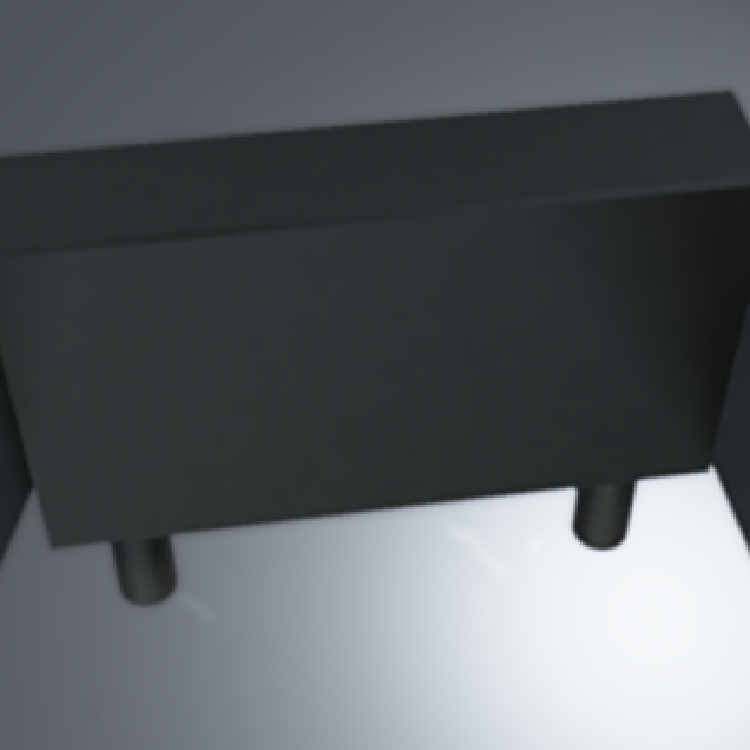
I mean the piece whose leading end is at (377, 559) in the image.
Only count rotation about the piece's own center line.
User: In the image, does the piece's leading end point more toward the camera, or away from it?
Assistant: away
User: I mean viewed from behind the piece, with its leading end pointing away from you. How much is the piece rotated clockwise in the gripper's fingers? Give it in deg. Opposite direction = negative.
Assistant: -8
